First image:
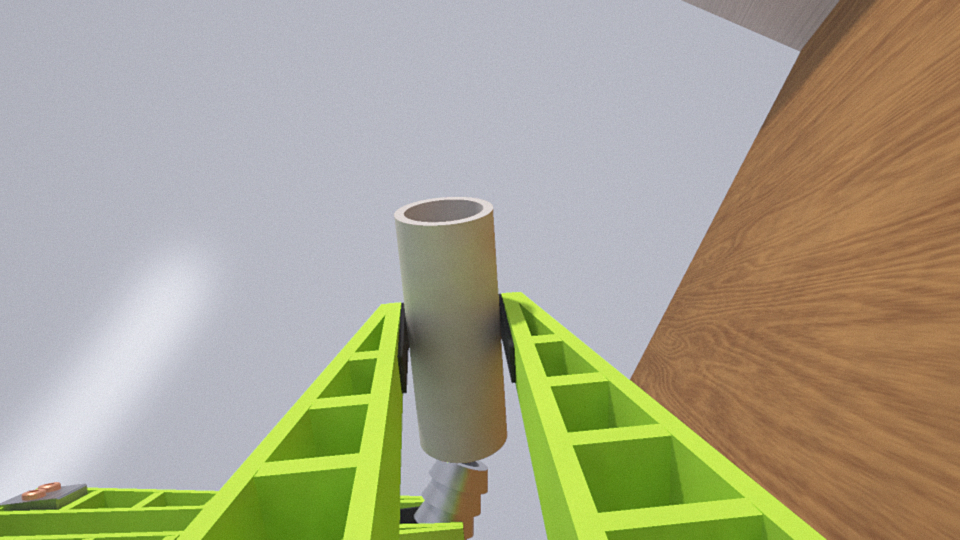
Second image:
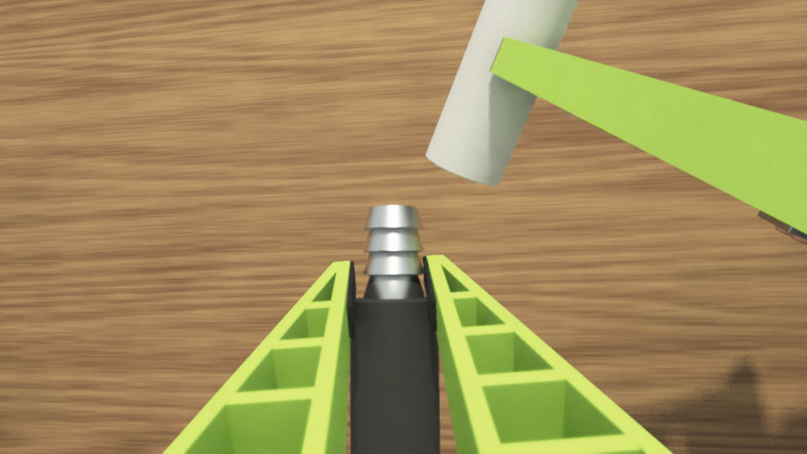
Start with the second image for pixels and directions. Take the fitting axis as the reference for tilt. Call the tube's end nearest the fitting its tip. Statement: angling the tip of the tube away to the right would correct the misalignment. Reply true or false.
true
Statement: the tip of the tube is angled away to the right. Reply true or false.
false
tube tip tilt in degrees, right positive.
-22
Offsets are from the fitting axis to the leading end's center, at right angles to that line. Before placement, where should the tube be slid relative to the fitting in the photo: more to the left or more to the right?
It should be slid more to the left.
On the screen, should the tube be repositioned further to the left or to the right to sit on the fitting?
It should be repositioned further to the left.
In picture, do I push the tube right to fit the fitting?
No
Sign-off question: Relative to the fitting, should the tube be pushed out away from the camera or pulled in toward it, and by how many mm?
Out away from the camera, 2.4 mm
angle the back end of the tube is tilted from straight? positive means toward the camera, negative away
+22°
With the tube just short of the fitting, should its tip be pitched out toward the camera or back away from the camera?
Out toward the camera
